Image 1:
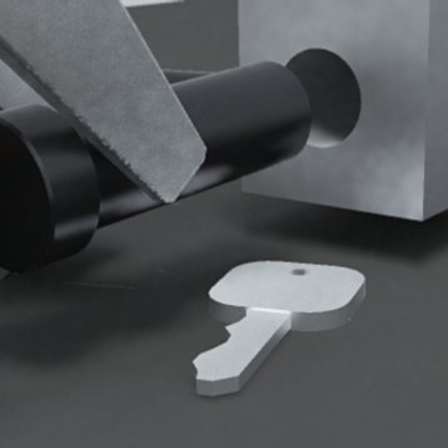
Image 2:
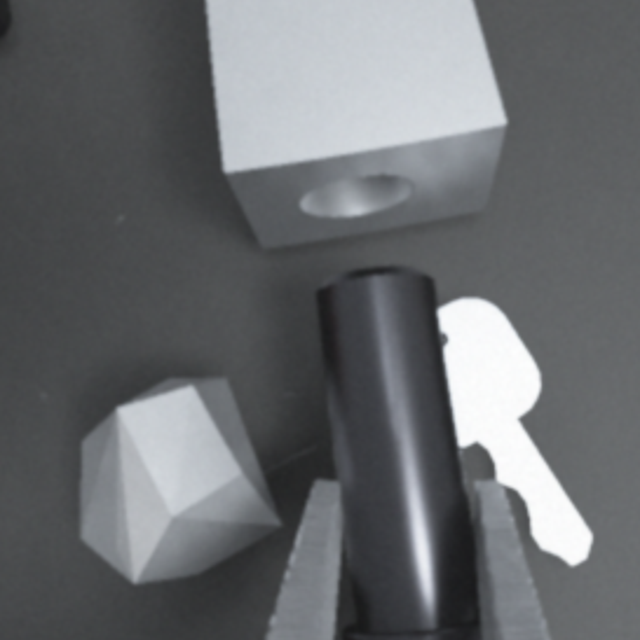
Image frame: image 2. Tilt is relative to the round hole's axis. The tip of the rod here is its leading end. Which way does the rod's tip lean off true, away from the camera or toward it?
Toward
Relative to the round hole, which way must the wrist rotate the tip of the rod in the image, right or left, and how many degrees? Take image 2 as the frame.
Left, 4 degrees
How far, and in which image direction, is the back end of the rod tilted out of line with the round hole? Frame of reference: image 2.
4° to the left
